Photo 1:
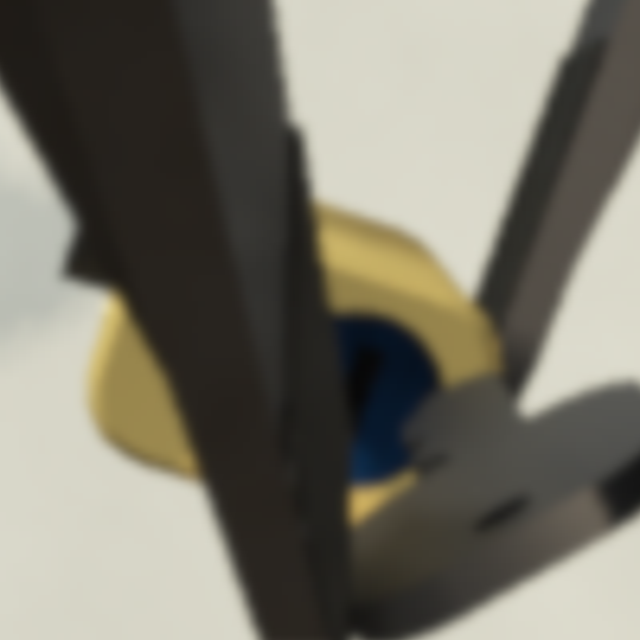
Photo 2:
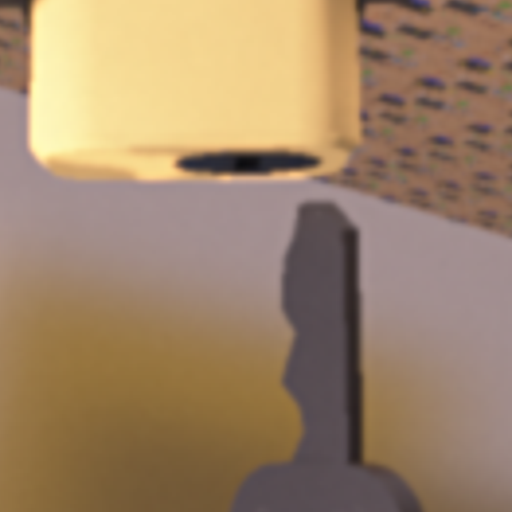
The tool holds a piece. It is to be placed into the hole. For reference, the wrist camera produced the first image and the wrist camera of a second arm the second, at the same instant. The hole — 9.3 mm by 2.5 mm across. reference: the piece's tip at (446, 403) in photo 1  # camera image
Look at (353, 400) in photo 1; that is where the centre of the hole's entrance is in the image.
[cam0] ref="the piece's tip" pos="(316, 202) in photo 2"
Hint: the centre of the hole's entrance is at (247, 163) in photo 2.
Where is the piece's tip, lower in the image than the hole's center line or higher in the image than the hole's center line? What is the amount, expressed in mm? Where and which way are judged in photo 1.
higher, 0.3 mm

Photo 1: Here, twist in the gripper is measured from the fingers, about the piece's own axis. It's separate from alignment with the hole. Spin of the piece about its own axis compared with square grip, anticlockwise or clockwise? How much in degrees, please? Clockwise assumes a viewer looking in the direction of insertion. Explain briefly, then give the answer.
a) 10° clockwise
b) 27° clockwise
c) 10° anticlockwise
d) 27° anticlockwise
Across its tip, its midline runs from (432, 411) to (461, 394)
Square in the fingers, that would run from (429, 404) to (463, 402)
So it's rolled about 27° anticlockwise
So: d

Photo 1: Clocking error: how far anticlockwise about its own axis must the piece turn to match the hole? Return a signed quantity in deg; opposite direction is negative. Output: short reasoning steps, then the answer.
Across its tip, its midline runs from (432, 411) to (461, 394)
Matched to the hole, that would run from (440, 418) to (452, 387)
So it's rolled about 40° clockwise
So: 40

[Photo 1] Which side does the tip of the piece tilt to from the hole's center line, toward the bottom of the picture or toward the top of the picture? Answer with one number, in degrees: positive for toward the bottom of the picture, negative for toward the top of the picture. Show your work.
Tip at (446, 403)
30 mm back along its center line: (489, 484)
If it were straight, that would be at (489, 480)
The difference has a component of 3.4 px toward the bottom of the picture
At about 14.54 px/mm, that's 3.4 / 14.54 = 0.2 mm
Its rear end leans asin(0.2 / 30) = 0° that way
So: 0

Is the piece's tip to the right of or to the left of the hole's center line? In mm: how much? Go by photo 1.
right, 7.1 mm

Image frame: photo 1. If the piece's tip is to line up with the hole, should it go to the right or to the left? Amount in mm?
left, 7.1 mm
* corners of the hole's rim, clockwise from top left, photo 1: (358, 341), (388, 351), (349, 458), (319, 448)
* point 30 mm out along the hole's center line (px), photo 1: (379, 475)
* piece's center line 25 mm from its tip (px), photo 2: (322, 460)
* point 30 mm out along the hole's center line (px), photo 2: (253, 466)
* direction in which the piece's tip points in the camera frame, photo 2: [-0.02, -0.99, 0.12]
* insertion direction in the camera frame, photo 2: [-0.01, -0.99, 0.12]
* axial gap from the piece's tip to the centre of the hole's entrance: 4.4 mm
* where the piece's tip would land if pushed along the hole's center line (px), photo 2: (315, 157)
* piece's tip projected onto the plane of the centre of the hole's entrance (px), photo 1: (441, 393)
